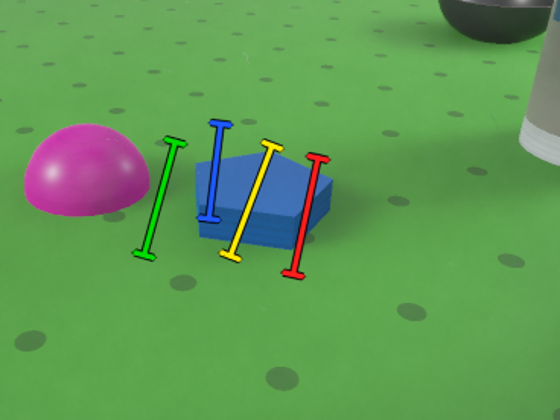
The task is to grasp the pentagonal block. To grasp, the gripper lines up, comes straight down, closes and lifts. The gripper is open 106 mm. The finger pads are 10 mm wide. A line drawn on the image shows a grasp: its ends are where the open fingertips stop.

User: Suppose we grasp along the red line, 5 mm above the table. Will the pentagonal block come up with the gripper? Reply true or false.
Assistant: true
